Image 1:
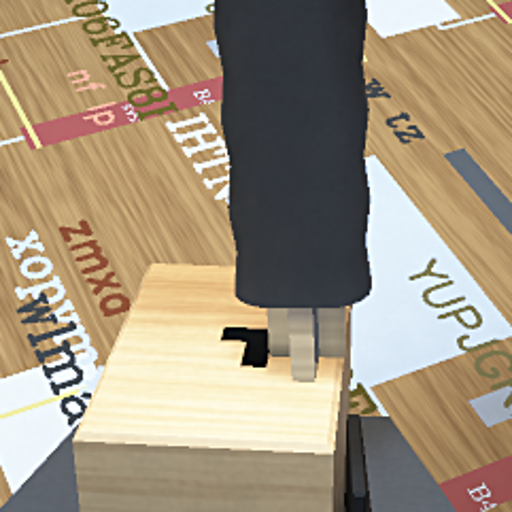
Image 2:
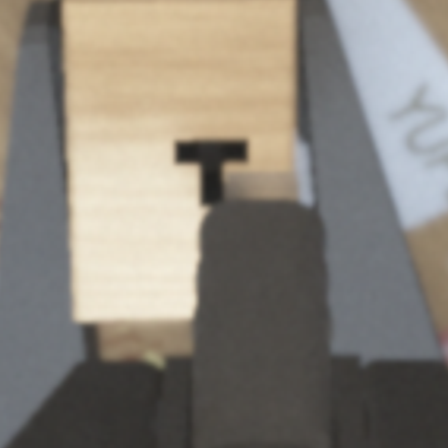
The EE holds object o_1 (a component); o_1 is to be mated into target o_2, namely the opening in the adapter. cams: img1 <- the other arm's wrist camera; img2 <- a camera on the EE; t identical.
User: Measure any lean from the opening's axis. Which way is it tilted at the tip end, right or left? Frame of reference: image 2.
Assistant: right
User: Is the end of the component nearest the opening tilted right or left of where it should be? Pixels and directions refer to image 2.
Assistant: right
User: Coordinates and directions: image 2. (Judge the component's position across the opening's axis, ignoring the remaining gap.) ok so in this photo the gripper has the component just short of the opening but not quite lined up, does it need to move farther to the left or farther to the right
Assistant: farther to the left
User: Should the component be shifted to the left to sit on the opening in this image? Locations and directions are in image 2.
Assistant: Yes
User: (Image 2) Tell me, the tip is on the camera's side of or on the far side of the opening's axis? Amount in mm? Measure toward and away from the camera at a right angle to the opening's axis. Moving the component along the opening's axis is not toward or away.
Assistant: 3.0 mm to the far side
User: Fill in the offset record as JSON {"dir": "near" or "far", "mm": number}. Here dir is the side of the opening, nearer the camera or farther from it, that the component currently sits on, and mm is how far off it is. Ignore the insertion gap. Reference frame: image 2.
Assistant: {"dir": "far", "mm": 3.0}
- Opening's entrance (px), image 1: [257, 347]
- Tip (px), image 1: [307, 362]
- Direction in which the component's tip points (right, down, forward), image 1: [0.04, 0.86, 0.50]
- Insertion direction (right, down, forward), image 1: [0.00, 0.86, 0.51]
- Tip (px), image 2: [261, 202]
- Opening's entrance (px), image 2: [211, 173]
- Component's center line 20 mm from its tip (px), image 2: [261, 321]
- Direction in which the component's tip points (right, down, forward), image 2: [0.00, -0.31, 0.95]
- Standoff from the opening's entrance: 0.3 mm
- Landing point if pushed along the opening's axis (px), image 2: [261, 201]
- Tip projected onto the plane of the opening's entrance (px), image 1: [307, 366]
